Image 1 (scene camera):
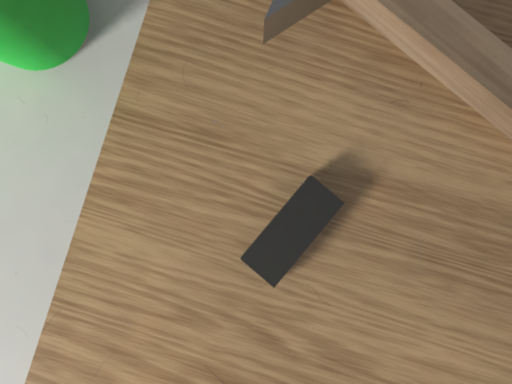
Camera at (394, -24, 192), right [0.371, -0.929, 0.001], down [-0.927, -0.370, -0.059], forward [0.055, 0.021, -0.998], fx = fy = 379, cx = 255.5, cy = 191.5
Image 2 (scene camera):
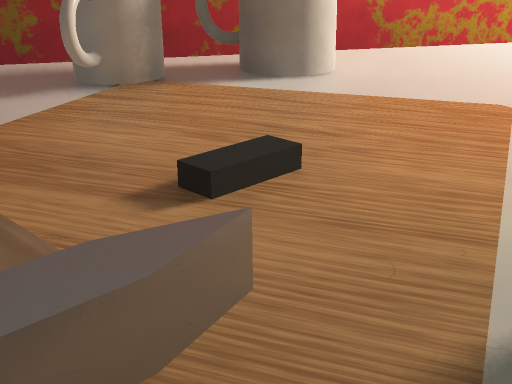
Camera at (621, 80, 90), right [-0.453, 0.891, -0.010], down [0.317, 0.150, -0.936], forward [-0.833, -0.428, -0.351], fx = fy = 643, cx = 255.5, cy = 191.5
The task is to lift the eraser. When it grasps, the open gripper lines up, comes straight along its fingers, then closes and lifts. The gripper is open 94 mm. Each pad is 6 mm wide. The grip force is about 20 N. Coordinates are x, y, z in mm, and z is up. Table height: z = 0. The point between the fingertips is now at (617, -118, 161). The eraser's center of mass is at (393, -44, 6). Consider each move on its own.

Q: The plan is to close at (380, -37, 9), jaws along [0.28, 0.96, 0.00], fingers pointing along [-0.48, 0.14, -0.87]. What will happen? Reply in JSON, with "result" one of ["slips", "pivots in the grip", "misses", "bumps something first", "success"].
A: {"result": "success"}

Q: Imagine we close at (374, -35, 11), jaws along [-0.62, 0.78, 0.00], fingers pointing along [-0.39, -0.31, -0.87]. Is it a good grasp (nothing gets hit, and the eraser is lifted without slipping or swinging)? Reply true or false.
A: false

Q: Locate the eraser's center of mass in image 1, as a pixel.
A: (291, 230)

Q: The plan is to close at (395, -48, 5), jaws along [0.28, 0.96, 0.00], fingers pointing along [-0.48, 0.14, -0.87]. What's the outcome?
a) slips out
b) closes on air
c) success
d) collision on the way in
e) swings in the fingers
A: c

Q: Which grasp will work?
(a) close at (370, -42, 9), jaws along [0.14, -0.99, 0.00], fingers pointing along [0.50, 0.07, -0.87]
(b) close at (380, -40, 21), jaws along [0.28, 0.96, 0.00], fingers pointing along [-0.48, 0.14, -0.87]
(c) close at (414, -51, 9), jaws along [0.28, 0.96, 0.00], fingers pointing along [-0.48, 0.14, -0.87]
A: (c)

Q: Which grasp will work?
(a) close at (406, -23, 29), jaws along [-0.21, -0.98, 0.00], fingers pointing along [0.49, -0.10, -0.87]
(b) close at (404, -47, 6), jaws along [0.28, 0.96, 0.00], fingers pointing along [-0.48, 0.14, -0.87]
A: (b)

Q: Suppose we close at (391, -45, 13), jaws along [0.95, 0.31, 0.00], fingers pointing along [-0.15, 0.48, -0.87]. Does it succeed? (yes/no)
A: no

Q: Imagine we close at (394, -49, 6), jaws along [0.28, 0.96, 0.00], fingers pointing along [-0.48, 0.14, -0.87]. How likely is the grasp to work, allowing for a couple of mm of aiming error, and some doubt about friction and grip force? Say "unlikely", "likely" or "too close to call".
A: likely

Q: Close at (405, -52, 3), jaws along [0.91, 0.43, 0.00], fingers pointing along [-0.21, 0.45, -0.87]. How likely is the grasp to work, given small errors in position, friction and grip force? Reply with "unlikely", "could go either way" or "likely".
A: could go either way
